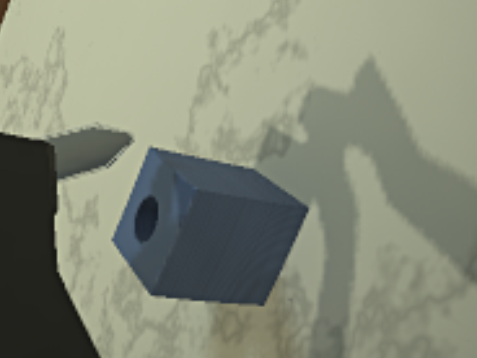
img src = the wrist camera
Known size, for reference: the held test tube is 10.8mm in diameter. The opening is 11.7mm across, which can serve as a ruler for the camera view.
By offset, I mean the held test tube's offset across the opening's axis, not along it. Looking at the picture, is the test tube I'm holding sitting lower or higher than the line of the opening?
higher
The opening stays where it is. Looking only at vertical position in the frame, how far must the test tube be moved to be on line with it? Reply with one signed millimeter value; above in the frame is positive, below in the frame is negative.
-18.6 mm
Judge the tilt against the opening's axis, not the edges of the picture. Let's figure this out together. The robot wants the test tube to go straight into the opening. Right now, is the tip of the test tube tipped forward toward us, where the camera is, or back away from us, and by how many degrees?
Back away from us, 16.9 degrees.
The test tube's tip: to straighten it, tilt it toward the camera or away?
Toward, by 16.9°.
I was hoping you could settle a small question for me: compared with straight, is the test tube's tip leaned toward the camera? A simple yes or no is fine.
No
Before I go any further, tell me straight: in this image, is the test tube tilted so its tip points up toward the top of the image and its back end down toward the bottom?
Yes
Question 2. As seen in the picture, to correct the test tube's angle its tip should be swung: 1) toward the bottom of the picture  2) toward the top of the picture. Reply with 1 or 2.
1
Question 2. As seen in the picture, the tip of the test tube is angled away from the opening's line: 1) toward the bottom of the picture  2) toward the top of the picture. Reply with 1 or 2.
2
